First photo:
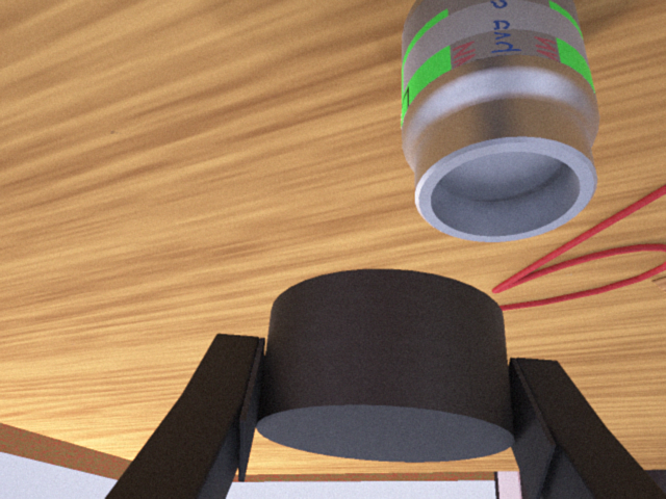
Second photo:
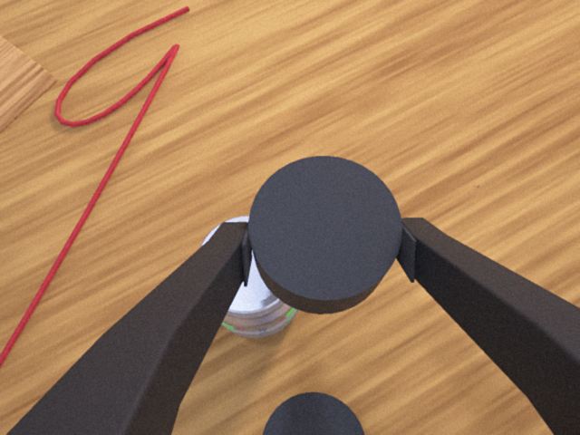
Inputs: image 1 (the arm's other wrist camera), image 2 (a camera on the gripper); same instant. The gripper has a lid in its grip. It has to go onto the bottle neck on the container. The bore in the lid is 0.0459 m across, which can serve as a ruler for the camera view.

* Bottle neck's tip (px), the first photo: x=503, y=198
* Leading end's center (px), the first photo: x=384, y=321
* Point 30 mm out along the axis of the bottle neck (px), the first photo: x=514, y=303
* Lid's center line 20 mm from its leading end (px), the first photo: x=382, y=415
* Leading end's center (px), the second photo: x=320, y=247
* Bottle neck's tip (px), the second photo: x=246, y=262
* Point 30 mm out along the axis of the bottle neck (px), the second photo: x=239, y=241
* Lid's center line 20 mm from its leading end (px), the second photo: x=324, y=228
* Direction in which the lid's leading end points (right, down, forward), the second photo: [0.01, 0.35, 0.94]
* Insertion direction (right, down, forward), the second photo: [0.01, 0.34, 0.94]
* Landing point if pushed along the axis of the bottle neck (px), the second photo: x=316, y=273
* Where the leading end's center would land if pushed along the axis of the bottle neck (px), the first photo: x=387, y=174
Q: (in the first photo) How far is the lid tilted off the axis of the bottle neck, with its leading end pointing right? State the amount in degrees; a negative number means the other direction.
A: 0
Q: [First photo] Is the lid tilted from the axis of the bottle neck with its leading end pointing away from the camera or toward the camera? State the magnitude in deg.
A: Toward, 1°
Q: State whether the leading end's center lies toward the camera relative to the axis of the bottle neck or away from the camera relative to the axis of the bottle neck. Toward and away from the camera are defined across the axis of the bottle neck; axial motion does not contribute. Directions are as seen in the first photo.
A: Toward
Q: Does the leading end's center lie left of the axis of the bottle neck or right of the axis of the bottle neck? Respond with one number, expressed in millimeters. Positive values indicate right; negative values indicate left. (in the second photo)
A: 30.9
